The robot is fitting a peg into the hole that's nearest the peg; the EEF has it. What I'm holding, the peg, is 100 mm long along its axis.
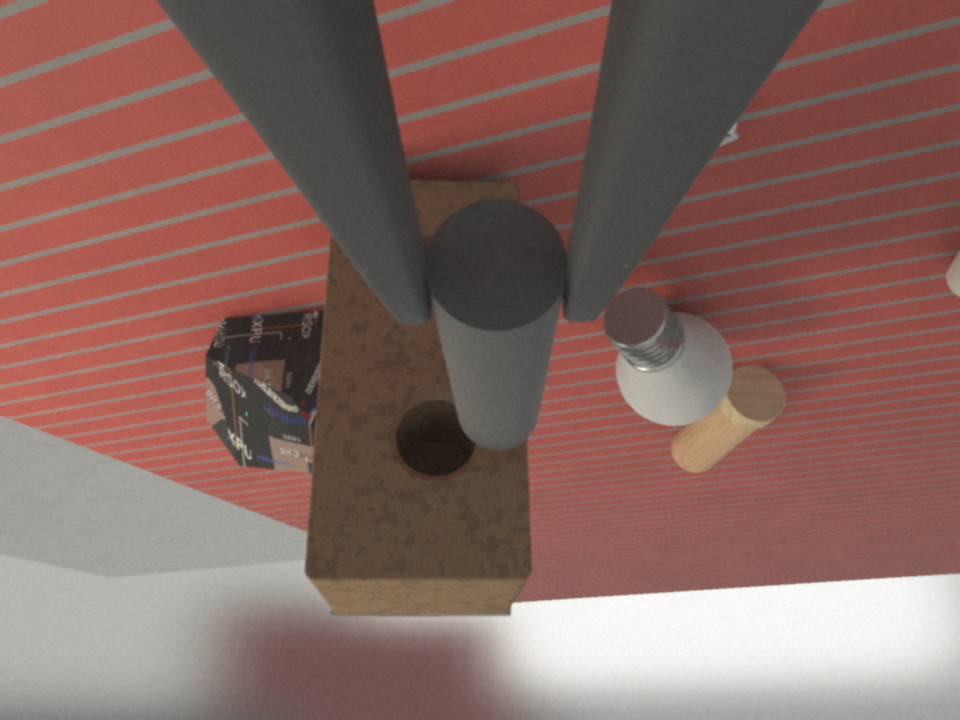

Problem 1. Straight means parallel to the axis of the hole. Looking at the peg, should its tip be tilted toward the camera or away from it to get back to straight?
toward
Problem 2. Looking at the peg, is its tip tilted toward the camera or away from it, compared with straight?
away
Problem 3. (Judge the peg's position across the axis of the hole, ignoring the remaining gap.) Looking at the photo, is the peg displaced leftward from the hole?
No
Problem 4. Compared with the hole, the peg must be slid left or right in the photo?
Left
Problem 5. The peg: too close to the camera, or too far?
Too far
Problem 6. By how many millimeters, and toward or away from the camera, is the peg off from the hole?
4.8 mm away from the camera.
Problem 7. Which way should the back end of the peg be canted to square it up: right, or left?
It should be canted right.
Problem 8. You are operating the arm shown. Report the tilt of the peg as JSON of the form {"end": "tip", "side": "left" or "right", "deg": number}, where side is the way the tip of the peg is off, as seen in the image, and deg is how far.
{"end": "tip", "side": "right", "deg": 4}
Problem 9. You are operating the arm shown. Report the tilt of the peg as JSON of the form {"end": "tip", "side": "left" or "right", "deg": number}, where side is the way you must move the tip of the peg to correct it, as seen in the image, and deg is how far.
{"end": "tip", "side": "left", "deg": 4}
